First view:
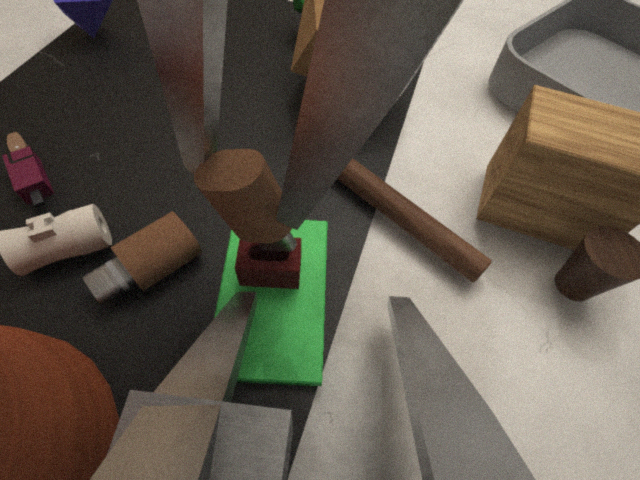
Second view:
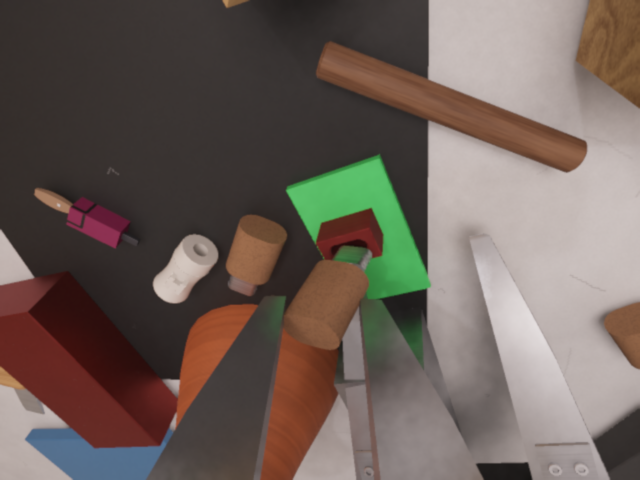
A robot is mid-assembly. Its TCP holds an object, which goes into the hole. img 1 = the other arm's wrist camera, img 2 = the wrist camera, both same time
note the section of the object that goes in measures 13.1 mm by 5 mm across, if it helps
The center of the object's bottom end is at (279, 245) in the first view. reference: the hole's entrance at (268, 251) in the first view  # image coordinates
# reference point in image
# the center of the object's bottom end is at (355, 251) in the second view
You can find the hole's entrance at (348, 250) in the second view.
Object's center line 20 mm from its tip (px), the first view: (255, 209)
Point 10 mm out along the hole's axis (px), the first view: (266, 236)
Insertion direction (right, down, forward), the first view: [-0.05, 0.54, 0.84]
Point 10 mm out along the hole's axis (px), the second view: (345, 267)
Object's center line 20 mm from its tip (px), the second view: (333, 290)
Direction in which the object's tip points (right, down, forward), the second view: [0.43, -0.63, 0.64]
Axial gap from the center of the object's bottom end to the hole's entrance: 3.5 mm
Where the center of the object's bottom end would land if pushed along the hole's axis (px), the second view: (356, 246)
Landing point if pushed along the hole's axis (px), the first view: (279, 250)

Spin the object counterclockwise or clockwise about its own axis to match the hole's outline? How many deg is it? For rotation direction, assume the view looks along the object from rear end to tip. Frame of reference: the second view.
11.5° counterclockwise

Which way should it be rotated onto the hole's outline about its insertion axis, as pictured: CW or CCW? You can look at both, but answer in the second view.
CCW

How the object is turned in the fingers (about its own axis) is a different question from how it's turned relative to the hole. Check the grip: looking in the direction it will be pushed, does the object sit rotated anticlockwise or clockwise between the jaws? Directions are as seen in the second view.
It sits rotated anticlockwise between the jaws.

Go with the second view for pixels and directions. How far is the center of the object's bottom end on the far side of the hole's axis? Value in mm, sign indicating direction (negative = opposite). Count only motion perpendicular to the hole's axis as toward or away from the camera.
-2.4

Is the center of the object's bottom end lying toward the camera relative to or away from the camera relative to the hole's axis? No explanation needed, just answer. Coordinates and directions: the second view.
Toward

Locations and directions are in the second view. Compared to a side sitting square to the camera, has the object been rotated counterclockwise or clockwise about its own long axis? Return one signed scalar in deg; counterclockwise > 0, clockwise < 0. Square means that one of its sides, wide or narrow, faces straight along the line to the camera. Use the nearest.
+32.9

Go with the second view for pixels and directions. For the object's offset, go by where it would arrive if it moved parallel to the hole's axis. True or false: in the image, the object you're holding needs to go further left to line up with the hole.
True

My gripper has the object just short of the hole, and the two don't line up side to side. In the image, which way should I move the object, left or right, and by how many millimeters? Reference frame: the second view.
Left, 2.8 mm

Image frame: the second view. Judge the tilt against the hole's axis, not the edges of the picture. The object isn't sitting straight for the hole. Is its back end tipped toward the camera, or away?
Away

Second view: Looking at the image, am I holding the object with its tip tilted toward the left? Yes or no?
No

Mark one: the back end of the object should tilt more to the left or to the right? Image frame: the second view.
right
